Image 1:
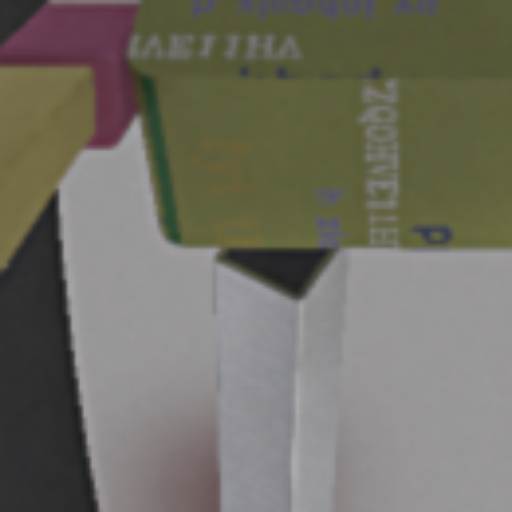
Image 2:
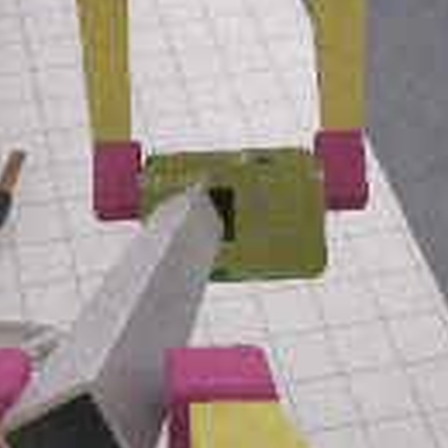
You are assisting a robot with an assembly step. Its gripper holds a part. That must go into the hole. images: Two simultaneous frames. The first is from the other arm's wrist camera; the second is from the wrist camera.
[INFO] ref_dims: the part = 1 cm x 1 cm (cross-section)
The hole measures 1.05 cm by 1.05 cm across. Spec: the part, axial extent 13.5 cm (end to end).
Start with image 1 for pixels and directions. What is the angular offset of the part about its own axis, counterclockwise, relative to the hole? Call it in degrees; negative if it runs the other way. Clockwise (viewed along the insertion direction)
+27.0

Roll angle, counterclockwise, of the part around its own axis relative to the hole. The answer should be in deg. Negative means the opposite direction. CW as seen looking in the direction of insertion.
+27.0

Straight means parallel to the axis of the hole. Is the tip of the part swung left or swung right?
It's swung right.

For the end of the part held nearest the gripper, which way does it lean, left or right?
left

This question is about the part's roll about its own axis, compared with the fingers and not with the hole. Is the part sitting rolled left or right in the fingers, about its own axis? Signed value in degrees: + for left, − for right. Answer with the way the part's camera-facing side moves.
+28.9
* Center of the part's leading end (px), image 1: x=283, y=245
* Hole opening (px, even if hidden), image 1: x=313, y=163
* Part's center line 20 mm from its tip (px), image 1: x=280, y=364
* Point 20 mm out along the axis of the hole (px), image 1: x=323, y=294
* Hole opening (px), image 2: x=207, y=215
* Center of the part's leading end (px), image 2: x=190, y=218
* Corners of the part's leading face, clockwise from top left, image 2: x=153, y=207, x=200, y=182, x=226, y=228, x=180, y=253
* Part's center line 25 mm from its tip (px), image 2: x=179, y=239
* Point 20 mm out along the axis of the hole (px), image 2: x=209, y=232
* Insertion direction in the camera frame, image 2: [0.04, -0.15, 0.99]
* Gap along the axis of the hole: 10.5 mm
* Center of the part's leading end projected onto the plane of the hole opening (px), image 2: x=190, y=210
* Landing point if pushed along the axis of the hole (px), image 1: x=276, y=174

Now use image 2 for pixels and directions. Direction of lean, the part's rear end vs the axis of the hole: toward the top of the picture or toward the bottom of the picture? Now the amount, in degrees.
0.1 deg up
